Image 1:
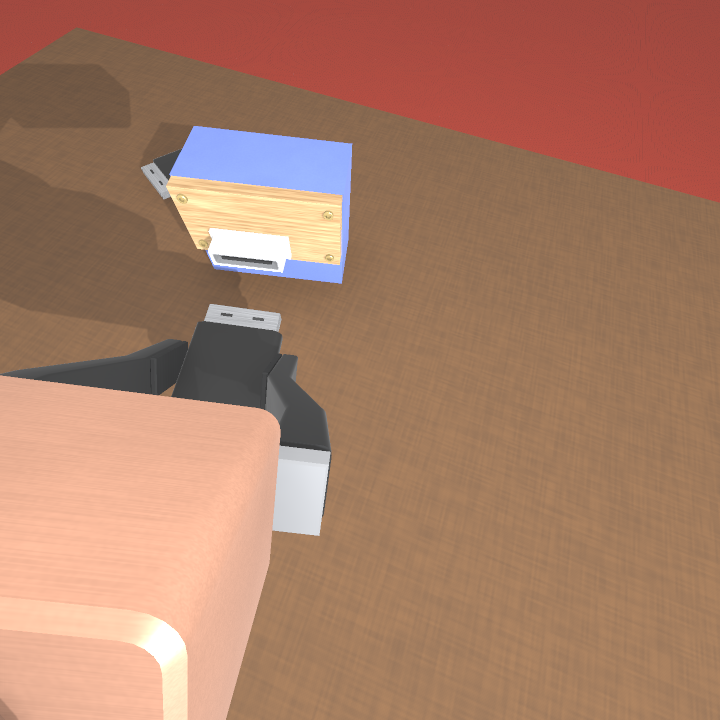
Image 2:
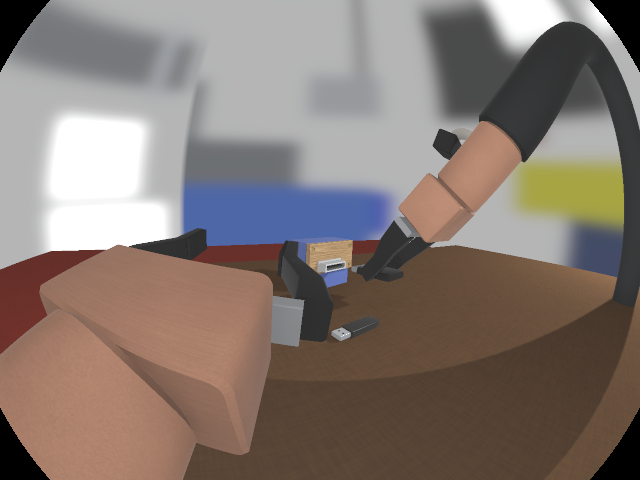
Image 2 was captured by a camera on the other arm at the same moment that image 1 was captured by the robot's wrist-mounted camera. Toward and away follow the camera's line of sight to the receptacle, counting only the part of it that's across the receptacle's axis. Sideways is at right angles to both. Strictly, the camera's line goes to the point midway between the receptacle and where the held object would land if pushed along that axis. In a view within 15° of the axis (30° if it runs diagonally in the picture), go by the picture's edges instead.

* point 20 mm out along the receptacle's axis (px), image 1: x=236, y=293
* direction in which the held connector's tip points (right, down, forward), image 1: [0.10, -0.89, 0.44]
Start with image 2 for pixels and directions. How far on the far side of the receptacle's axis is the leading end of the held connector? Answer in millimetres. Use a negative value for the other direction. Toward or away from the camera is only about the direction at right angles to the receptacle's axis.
7.0
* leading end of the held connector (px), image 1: x=246, y=311
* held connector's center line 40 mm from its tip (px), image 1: x=222, y=393
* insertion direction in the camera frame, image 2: [-0.66, -0.12, 0.74]
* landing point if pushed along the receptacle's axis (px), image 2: x=340, y=262
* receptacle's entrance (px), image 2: x=336, y=266
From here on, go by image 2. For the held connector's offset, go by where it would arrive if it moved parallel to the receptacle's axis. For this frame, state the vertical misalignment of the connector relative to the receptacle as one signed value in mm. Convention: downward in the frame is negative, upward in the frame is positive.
+6.9 mm
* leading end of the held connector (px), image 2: x=359, y=267
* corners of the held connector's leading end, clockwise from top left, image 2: x=351, y=266, x=367, y=263, x=367, y=268, x=351, y=271
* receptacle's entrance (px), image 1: x=246, y=262
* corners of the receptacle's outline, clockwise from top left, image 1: x=212, y=254, x=276, y=261, x=278, y=269, x=216, y=262
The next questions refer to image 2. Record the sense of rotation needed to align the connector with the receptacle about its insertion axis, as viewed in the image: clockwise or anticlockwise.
anticlockwise
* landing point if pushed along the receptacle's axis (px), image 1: x=261, y=258
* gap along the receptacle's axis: 32.0 mm
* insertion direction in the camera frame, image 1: [0.10, -0.89, 0.44]
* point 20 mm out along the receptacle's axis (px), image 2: x=347, y=269
